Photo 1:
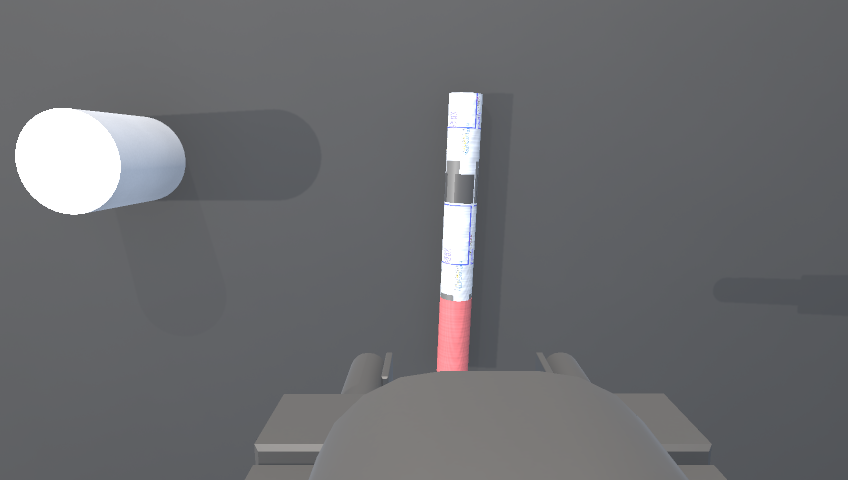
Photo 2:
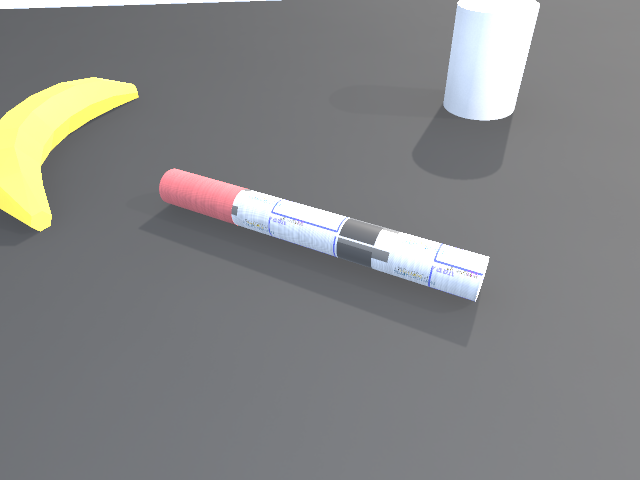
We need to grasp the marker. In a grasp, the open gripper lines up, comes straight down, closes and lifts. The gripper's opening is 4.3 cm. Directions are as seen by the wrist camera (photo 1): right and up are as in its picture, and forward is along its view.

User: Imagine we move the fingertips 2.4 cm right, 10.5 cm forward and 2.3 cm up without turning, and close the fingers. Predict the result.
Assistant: A finger hits the marker on the way in.
